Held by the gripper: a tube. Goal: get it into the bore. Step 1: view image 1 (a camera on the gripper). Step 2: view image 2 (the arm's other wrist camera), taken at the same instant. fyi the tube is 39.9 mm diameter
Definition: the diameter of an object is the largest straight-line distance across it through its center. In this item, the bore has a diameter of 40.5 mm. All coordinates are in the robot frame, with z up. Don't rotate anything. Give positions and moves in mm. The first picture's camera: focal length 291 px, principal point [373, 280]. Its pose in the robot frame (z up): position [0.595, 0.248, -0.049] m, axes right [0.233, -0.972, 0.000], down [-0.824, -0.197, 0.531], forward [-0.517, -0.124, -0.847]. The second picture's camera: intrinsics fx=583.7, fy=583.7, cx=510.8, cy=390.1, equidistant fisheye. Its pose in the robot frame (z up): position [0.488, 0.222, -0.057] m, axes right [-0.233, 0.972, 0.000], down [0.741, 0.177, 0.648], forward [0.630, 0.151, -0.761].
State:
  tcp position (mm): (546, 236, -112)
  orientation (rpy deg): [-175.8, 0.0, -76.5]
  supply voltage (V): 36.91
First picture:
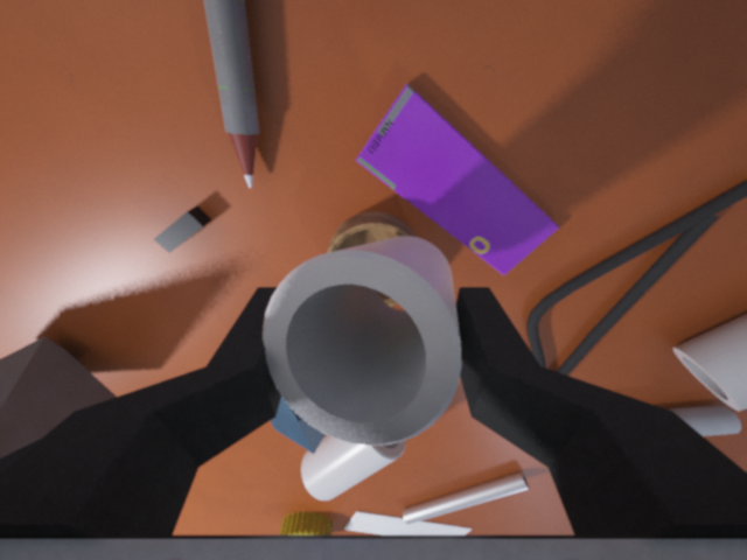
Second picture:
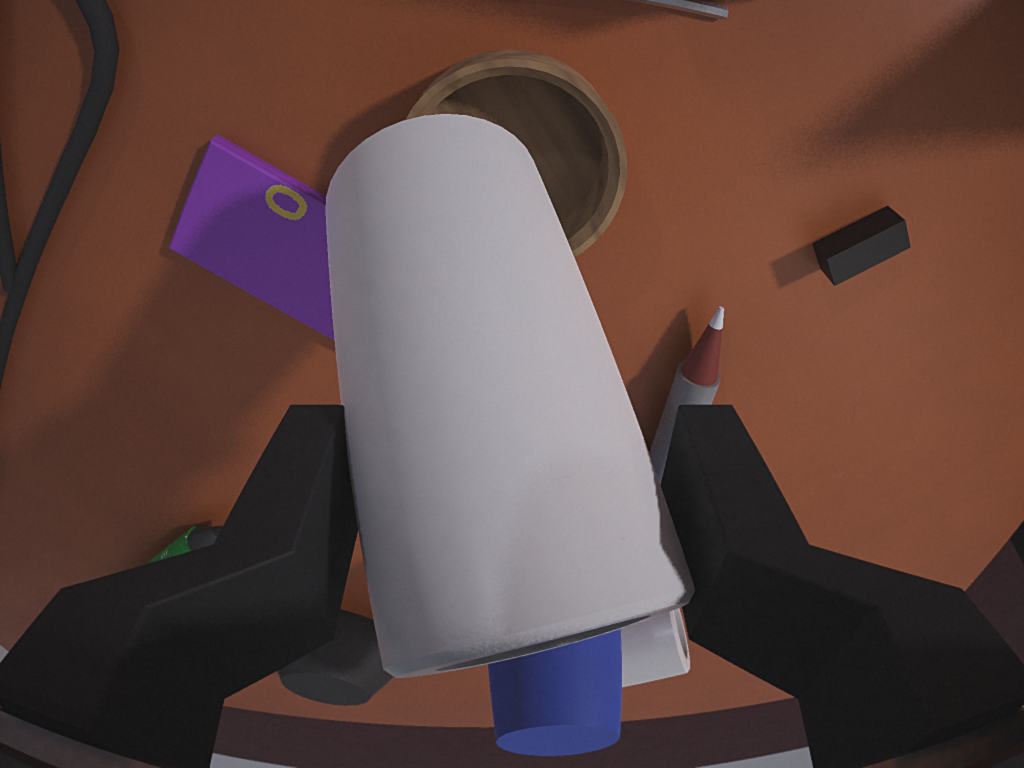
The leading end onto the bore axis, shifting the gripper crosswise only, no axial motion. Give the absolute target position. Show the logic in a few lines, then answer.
Now at (546, 236, -112)
Move by (-5, 13, 0)
x: 546 - 5 = 541
y: 236 + 13 = 249
z: -112 + 0 = -112
=> (541, 249, -112)

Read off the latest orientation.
[-175.8, 0.0, -76.5]
